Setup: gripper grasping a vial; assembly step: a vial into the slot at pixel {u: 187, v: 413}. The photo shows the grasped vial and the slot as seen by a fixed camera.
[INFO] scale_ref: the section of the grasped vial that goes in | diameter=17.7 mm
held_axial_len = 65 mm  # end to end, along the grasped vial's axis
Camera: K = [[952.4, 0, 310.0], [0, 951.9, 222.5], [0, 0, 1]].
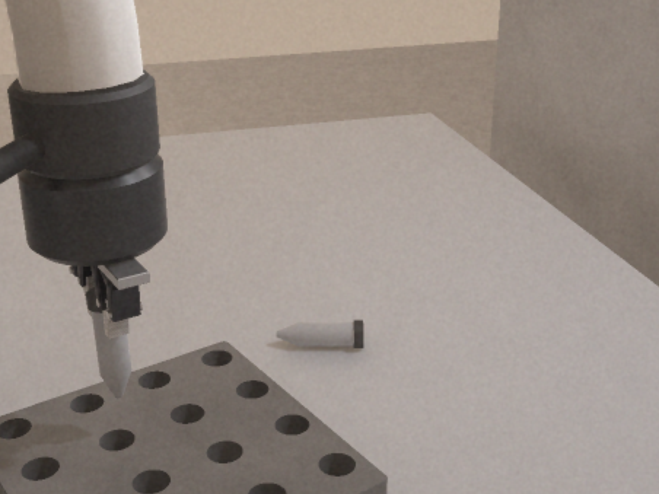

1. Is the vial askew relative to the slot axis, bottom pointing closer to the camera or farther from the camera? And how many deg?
2° closer
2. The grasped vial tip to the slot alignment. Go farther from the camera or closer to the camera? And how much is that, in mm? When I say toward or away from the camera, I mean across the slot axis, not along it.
12.1 mm farther
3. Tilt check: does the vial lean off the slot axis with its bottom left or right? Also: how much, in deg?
1° right
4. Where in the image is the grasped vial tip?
[118, 396]
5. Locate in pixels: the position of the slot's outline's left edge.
[170, 415]
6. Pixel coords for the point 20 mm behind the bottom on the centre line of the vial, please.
[114, 365]
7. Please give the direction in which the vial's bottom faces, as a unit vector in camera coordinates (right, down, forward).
[0.04, 0.93, 0.36]
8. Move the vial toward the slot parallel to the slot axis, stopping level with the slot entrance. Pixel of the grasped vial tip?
[122, 433]
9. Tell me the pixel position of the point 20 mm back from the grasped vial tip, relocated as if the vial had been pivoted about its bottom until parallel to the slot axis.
[115, 365]
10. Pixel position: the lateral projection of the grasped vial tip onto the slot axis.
[184, 376]
